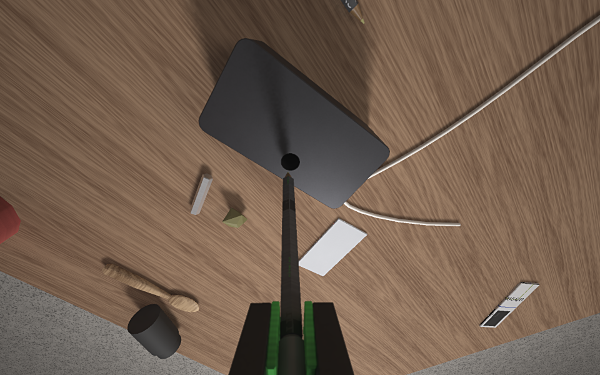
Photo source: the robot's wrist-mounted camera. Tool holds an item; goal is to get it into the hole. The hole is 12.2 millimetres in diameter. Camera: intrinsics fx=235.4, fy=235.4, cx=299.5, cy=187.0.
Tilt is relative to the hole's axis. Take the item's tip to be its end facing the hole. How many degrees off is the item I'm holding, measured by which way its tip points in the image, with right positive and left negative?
-2°
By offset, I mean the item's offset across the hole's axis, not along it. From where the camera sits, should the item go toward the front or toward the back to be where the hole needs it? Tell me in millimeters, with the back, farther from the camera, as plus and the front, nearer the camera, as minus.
-6.4 mm
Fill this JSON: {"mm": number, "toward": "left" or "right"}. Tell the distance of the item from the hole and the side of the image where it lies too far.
{"mm": 1.3, "toward": "left"}
